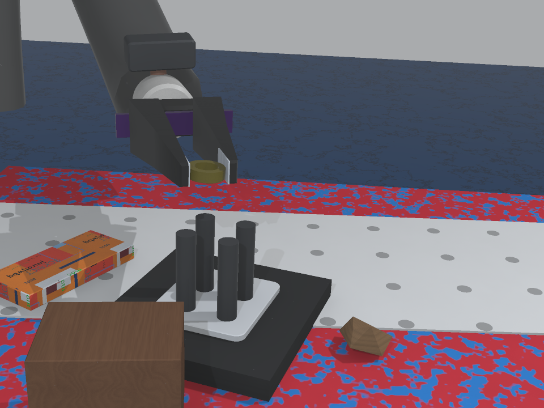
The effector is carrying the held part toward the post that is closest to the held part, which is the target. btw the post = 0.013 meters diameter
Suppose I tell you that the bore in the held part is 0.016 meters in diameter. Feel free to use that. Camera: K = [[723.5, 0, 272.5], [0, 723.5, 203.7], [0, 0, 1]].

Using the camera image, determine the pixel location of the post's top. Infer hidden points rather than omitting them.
x=205, y=216
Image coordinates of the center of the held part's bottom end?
x=205, y=176
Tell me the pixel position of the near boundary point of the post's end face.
x=205, y=220
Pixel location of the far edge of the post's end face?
x=205, y=213
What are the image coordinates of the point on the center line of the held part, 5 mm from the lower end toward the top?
x=206, y=169
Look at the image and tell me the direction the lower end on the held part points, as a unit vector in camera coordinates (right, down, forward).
[-0.11, 0.93, 0.36]
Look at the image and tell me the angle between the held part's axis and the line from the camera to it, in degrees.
70
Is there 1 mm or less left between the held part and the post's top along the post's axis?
no
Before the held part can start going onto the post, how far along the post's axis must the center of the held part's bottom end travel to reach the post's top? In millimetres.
28 mm
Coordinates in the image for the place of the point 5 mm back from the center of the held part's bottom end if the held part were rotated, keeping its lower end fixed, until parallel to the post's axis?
x=205, y=169
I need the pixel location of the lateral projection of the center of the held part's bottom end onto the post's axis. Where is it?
x=205, y=176
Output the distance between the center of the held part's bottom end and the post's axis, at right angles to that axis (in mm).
0
